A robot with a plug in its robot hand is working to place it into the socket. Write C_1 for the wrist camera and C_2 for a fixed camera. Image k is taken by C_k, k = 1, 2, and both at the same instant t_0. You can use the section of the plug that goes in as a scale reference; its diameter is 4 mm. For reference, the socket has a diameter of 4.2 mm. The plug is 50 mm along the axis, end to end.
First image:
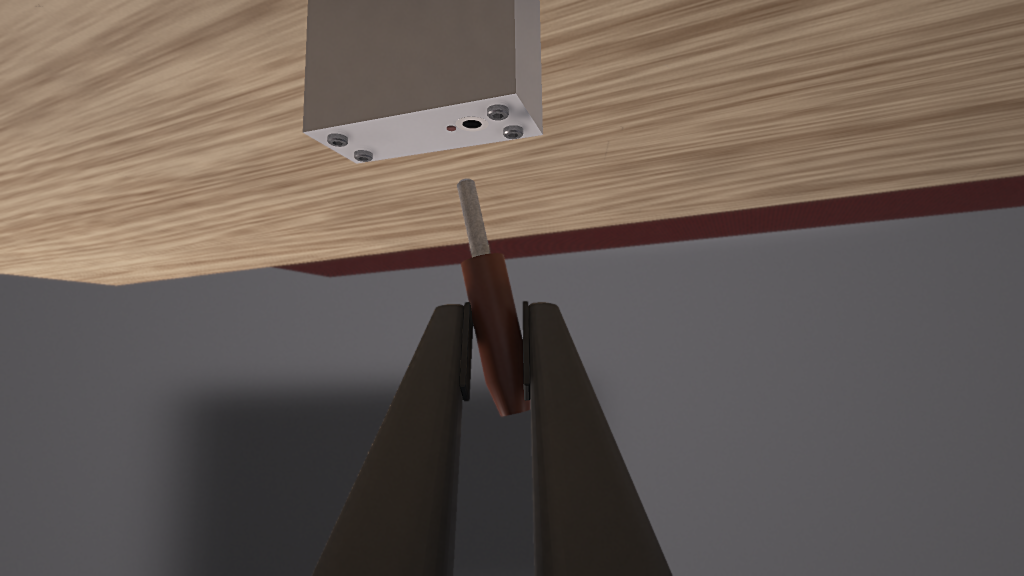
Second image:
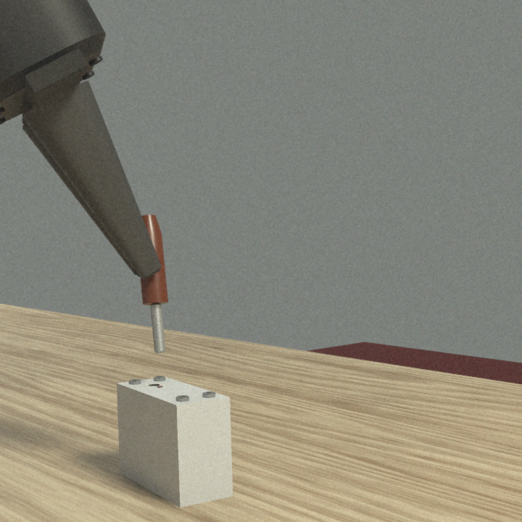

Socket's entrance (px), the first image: (472, 124)
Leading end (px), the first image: (465, 181)
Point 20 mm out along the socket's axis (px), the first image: (472, 214)
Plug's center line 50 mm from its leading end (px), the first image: (515, 411)
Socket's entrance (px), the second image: (154, 385)
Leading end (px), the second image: (160, 352)
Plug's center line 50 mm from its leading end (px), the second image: (147, 217)
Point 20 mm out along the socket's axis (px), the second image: (152, 330)
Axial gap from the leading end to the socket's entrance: 12 mm
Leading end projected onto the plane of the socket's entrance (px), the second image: (161, 385)
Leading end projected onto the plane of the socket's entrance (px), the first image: (465, 129)
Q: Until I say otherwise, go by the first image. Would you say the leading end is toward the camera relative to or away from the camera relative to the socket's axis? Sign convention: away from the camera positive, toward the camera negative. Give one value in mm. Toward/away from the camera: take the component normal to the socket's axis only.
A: 3
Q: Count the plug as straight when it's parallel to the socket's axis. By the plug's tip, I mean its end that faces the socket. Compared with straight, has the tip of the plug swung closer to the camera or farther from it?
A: farther
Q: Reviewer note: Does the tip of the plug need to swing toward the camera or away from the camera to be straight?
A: The tip needs to swing 3.0° toward the camera.
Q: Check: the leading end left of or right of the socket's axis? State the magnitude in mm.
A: Left, 2 mm
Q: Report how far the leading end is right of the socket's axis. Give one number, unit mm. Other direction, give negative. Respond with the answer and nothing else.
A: -2
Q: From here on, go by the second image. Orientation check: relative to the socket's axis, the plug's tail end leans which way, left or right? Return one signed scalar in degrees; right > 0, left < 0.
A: -3.3
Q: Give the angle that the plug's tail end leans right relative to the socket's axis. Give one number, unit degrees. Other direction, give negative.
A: -3.3
